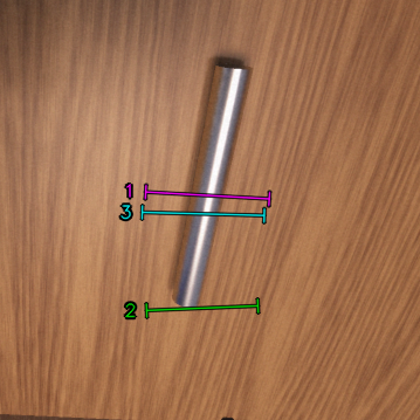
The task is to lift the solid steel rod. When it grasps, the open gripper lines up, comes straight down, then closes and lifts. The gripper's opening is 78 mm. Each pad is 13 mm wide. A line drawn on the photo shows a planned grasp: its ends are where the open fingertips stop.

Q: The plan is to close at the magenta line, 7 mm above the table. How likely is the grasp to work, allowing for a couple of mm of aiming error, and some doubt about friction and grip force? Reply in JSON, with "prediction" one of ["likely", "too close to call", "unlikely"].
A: {"prediction": "likely"}
